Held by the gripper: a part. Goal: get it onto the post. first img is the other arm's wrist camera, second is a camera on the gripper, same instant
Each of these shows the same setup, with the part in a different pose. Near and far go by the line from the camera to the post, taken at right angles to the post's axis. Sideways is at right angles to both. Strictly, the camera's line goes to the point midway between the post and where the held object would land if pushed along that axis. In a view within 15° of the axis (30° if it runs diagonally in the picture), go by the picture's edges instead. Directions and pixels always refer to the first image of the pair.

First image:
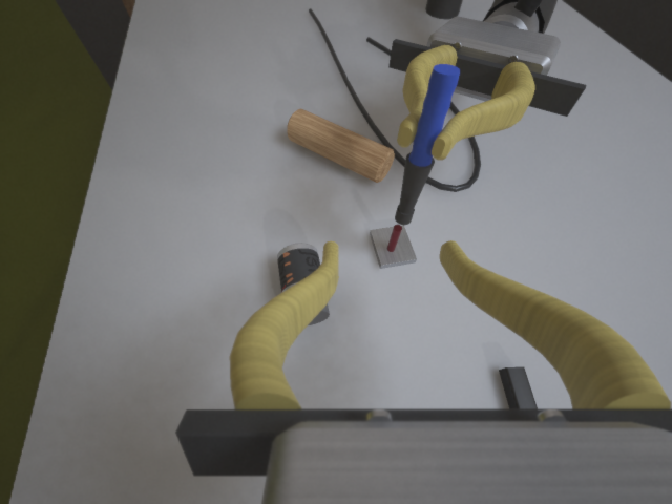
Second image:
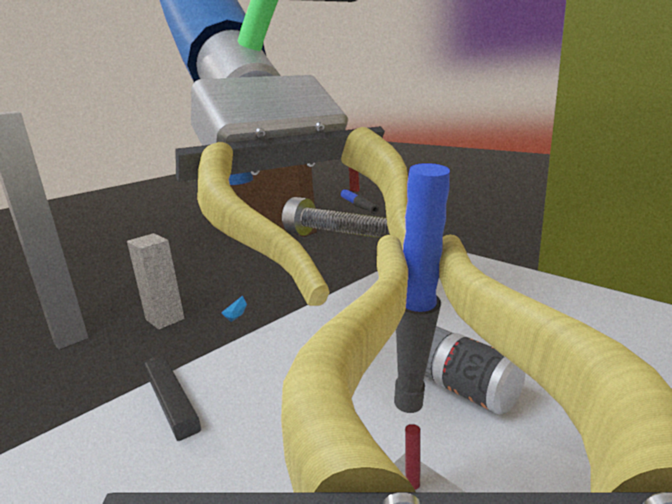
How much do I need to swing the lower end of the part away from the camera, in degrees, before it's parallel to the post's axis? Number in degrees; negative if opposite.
7
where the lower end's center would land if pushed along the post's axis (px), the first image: (399, 229)
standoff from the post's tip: 11.6 mm

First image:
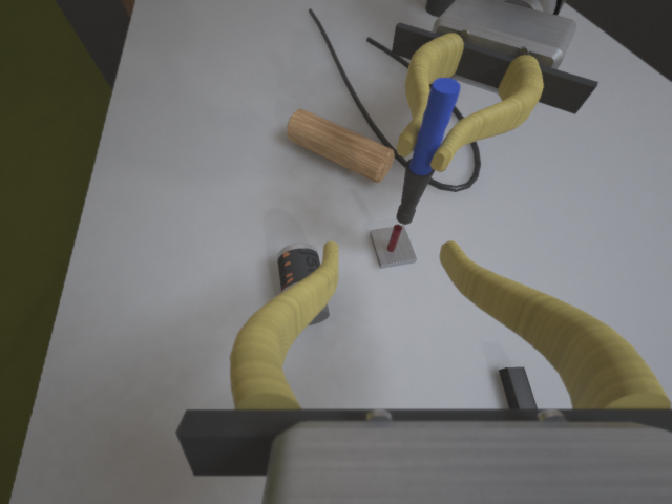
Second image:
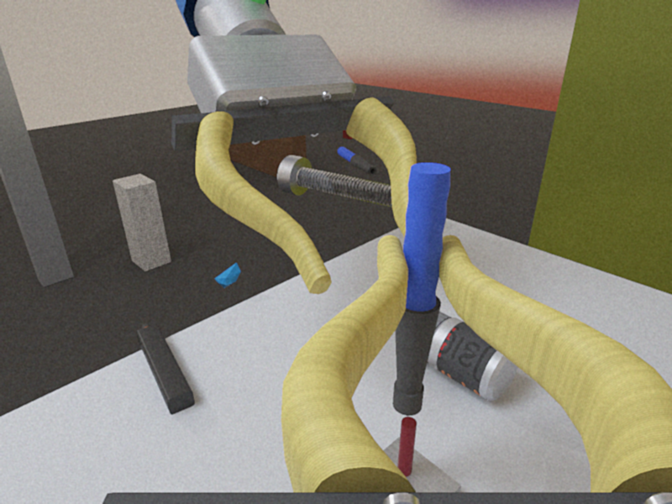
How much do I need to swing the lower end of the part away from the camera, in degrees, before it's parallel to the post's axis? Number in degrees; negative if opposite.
-1
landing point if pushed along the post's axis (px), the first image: (401, 227)
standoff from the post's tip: 10.4 mm
